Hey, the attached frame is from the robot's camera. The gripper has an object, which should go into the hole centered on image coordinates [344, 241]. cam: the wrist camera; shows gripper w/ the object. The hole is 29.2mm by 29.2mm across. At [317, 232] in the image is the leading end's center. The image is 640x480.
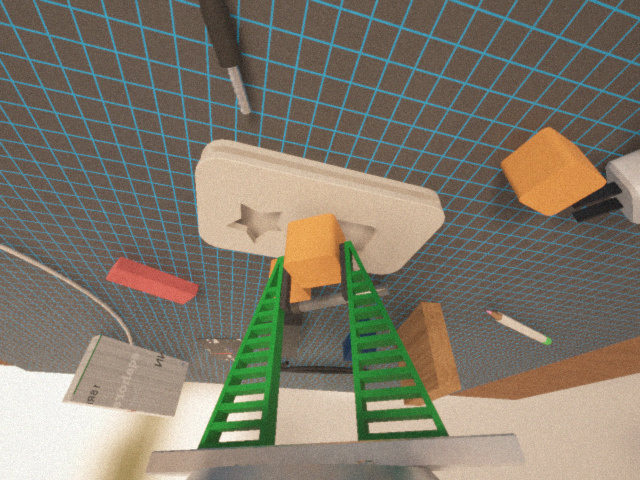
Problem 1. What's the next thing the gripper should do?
Roll the object 36° clockwise, as seen from its back end. Move the object 14 mm right and 21 mm away from the camera. Then guide it straight in.
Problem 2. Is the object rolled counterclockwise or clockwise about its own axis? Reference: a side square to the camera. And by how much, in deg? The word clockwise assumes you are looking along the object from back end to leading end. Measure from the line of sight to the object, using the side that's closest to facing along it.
Counterclockwise, 21°
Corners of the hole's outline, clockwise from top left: [327, 220], [379, 230], [358, 259], [312, 251]
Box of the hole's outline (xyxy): [312, 220, 379, 259]
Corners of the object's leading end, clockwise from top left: [285, 222], [333, 211], [347, 241], [304, 250]
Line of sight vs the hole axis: 53°
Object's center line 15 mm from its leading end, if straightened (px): [316, 258]
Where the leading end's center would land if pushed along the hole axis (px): [317, 217]
